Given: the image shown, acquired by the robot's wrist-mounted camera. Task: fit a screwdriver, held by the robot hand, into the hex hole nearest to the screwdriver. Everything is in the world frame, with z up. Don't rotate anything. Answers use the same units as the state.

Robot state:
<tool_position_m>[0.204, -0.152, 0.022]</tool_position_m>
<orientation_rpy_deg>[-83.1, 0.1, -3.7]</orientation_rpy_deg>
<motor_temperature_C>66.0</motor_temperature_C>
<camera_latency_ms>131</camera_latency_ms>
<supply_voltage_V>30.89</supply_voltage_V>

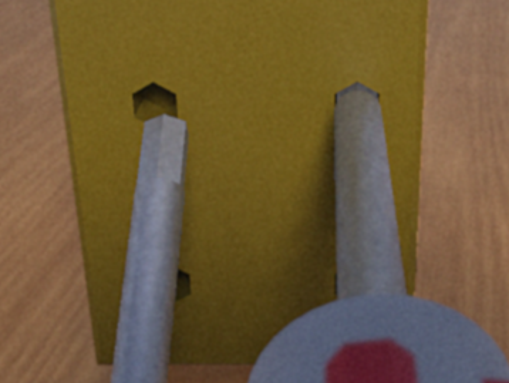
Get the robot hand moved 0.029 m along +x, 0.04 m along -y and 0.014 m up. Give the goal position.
[0.233, -0.192, 0.036]

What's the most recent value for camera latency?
131 ms
